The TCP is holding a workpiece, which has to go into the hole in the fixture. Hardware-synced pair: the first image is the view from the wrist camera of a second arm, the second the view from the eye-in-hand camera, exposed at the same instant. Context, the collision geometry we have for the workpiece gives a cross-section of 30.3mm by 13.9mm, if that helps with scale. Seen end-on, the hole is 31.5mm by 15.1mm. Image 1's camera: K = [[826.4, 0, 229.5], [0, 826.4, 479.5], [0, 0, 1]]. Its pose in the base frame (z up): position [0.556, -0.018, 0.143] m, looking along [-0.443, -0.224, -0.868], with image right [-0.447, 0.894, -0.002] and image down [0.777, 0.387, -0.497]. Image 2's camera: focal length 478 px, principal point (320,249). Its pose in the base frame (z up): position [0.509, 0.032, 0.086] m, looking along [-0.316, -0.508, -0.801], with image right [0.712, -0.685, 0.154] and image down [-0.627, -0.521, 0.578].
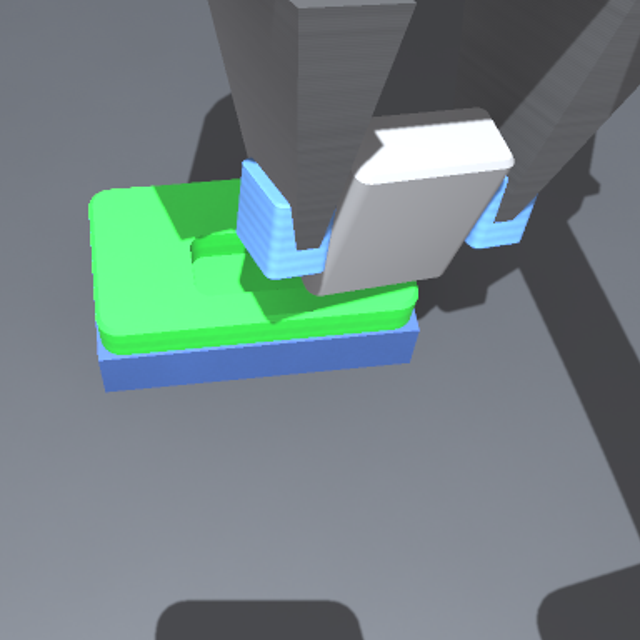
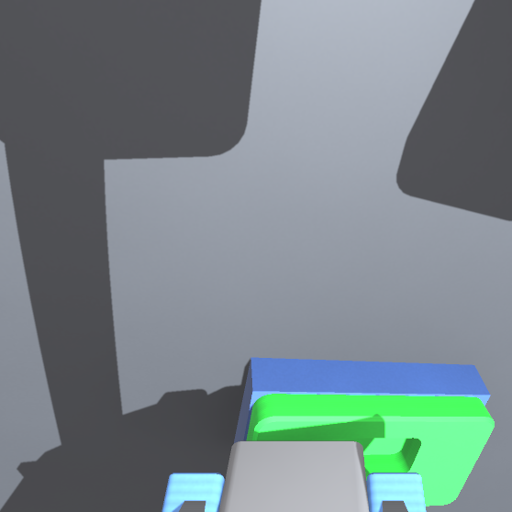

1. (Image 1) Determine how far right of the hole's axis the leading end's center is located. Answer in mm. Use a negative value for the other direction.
19

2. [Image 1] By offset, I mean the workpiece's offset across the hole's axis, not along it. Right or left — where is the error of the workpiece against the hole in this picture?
Right

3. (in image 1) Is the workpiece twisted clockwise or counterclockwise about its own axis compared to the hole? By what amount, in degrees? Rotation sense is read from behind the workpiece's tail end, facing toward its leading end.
counterclockwise, 12°

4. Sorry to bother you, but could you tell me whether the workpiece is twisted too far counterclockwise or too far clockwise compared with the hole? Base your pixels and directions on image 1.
Counterclockwise

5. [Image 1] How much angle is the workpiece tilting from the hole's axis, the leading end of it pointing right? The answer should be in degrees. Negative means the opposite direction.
-10

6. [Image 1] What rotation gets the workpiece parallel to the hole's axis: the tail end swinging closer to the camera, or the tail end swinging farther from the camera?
closer

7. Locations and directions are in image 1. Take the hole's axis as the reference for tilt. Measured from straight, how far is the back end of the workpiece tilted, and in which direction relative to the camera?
3°, away from the camera

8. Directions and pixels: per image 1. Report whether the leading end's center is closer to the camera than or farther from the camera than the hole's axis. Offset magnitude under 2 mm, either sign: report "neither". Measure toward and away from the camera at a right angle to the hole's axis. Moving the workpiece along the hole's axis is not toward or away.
neither
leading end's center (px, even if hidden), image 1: (365,260)
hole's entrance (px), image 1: (269,259)
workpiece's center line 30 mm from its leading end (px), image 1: (426,141)
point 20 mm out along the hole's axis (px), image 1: (275,187)
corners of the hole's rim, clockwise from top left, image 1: (188,236), (340,223), (352,282), (195,297)
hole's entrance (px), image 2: (360,458)
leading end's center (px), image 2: (298,458)
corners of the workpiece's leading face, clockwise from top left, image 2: (235,440), (359,440), (357,475), (239,475)
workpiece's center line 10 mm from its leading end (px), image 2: (296,497)
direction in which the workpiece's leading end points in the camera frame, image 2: [0.00, -0.47, 0.88]
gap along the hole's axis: 4 mm
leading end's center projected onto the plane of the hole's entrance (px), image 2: (295,444)
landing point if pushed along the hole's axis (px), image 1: (362,273)

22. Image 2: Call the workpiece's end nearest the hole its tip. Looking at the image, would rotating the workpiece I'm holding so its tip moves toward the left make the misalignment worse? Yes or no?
No
